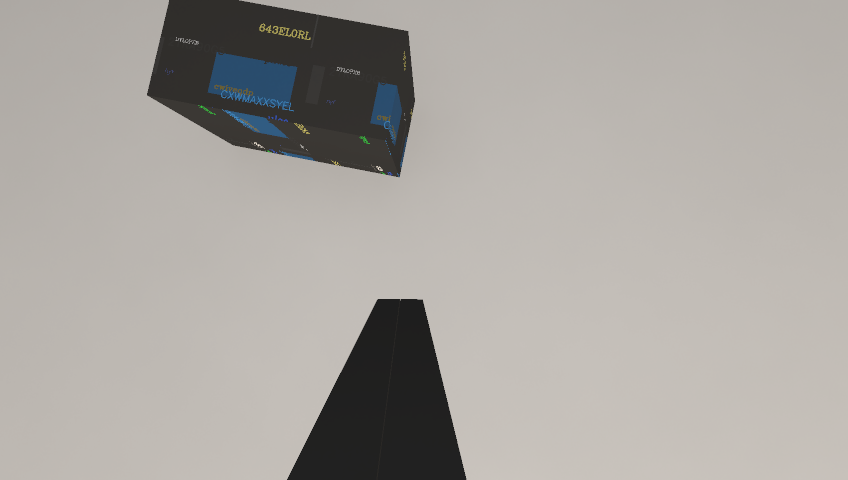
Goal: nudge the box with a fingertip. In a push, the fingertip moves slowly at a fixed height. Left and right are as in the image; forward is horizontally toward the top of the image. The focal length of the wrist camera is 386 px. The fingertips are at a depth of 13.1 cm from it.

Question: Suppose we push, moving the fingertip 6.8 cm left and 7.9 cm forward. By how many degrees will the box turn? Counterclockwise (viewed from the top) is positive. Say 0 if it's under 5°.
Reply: -21

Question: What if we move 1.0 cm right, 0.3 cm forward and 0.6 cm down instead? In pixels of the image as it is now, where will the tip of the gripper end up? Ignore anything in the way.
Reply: (429, 296)

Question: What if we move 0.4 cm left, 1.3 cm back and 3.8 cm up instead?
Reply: (371, 379)

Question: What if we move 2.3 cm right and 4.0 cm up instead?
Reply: (484, 327)

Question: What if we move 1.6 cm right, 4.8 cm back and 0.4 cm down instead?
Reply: (447, 448)
